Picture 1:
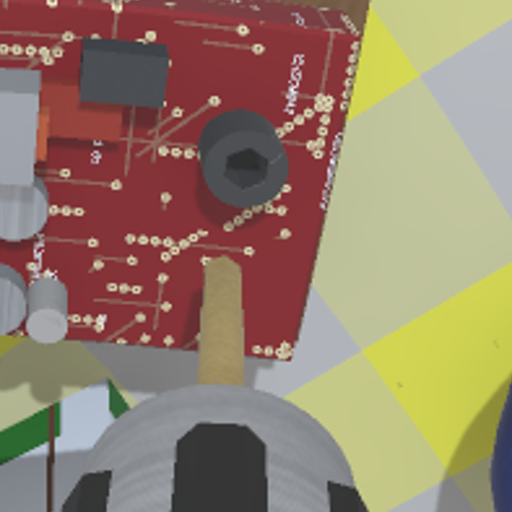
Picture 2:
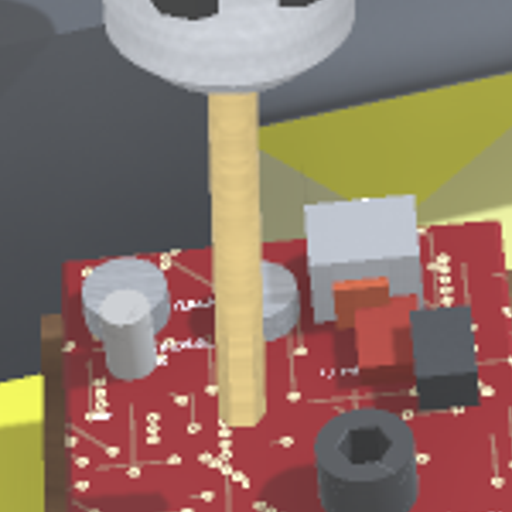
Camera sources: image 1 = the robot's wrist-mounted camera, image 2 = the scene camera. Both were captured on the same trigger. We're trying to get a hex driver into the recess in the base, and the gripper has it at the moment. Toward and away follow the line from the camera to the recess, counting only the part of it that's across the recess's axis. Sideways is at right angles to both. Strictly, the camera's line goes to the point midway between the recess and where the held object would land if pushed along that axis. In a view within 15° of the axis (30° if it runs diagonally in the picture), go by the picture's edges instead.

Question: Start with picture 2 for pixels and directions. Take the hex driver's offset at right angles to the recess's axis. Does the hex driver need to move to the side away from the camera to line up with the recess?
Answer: No
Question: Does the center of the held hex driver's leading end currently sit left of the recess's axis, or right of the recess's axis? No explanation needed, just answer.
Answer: Left
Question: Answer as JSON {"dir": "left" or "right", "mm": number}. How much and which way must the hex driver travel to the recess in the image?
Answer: {"dir": "right", "mm": 10.0}
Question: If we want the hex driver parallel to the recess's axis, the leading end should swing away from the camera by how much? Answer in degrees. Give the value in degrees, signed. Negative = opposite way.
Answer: 7
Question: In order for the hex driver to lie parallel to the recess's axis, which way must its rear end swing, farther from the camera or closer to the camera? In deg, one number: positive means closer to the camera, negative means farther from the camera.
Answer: 7
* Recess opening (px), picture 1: (246, 169)
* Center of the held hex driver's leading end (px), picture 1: (222, 272)
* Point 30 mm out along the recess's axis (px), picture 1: (293, 323)
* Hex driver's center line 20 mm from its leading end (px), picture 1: (221, 364)
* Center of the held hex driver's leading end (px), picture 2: (242, 415)
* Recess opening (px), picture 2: (364, 444)
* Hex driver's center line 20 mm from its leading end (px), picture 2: (236, 227)
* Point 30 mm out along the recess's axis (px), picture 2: (338, 191)
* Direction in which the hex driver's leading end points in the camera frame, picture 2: [-0.01, 0.85, 0.52]
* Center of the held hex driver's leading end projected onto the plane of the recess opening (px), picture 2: (245, 445)
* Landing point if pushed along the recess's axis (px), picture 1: (218, 255)
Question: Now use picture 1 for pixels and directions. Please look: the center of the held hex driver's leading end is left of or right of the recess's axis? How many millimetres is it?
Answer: 5.1 mm left
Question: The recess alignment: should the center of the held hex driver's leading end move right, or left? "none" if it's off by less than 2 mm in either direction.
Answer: Right
